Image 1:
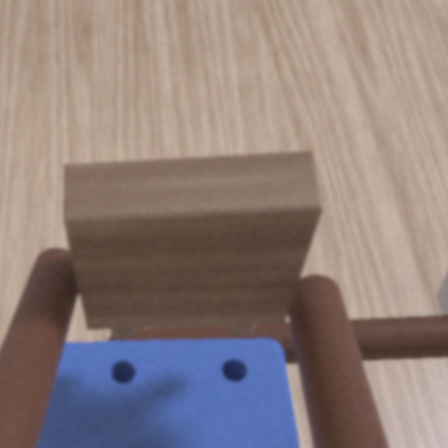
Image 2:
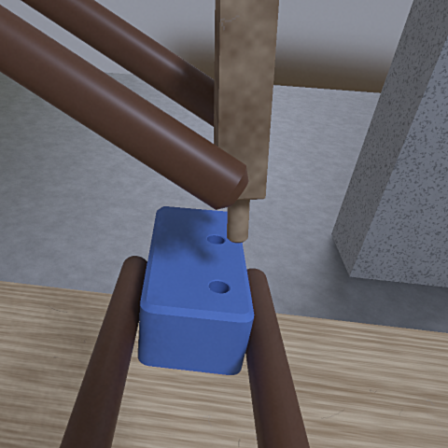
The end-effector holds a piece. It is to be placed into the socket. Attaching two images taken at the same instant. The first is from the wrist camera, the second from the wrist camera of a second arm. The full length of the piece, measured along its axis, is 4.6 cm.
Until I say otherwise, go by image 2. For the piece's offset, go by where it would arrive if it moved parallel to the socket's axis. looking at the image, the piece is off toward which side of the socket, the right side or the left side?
the right side

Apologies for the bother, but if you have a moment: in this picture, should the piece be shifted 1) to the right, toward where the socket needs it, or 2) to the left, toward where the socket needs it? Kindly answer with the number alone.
2

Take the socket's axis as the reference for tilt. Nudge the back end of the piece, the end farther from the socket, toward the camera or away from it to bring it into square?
Toward the camera

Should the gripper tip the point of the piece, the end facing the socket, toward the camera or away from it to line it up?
Away from it

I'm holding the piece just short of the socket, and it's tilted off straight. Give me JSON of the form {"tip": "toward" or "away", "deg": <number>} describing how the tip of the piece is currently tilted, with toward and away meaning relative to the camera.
{"tip": "toward", "deg": 3.2}

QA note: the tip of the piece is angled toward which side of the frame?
Right

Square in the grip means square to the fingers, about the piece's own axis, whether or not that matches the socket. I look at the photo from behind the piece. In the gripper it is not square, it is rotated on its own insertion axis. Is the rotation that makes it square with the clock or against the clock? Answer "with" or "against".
with

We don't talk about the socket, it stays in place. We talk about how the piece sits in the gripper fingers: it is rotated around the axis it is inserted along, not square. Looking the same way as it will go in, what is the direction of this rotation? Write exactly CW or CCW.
CCW
